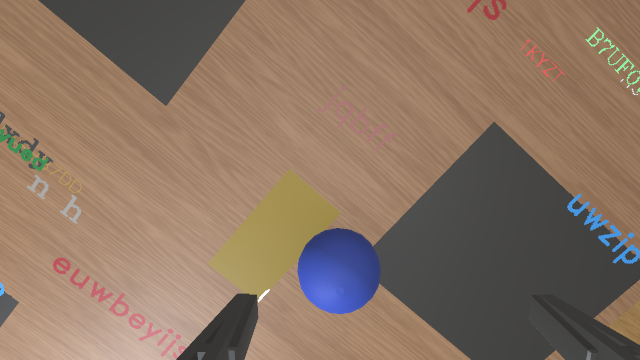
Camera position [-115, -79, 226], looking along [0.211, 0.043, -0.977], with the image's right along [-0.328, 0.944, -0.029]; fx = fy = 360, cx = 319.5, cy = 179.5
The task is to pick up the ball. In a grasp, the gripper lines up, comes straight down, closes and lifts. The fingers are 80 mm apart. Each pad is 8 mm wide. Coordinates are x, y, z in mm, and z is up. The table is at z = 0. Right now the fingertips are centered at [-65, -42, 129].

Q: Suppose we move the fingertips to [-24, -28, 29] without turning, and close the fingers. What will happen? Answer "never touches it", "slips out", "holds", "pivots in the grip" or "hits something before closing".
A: holds

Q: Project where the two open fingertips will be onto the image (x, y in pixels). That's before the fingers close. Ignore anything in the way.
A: [292, 278] and [428, 278]
